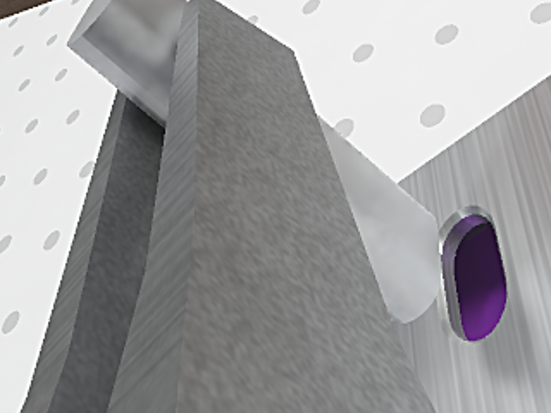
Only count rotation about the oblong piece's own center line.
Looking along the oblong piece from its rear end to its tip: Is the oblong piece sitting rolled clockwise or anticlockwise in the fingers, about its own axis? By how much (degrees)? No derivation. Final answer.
6 degrees clockwise
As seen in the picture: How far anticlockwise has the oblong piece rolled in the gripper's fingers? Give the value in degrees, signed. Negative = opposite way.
-6
